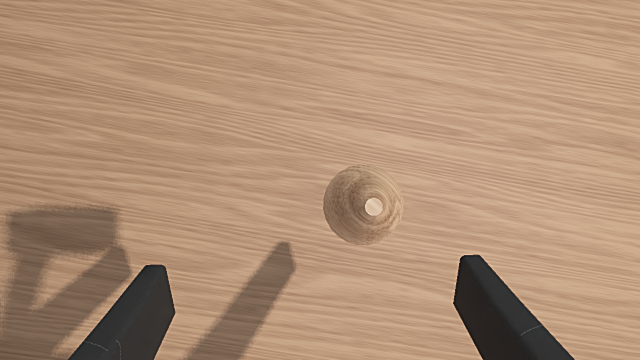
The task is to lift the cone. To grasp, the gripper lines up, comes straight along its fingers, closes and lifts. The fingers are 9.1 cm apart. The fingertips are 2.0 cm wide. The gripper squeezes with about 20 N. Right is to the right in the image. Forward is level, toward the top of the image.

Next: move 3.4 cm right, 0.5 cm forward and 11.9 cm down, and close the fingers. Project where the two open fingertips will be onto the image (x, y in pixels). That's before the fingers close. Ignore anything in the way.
(296, 234) and (437, 230)

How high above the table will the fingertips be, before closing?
1.8 cm

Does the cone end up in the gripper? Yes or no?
No

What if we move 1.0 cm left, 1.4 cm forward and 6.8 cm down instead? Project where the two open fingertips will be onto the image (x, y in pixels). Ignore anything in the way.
(202, 226) and (384, 221)

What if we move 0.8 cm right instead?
(197, 290) and (482, 281)

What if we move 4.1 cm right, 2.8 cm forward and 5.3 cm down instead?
(304, 200) and (499, 194)

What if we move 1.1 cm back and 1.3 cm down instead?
(184, 313) and (442, 304)

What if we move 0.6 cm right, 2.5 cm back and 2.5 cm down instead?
(210, 339) and (447, 331)

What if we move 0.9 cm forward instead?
(171, 263) and (455, 254)

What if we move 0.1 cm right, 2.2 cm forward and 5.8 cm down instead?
(220, 211) and (411, 206)
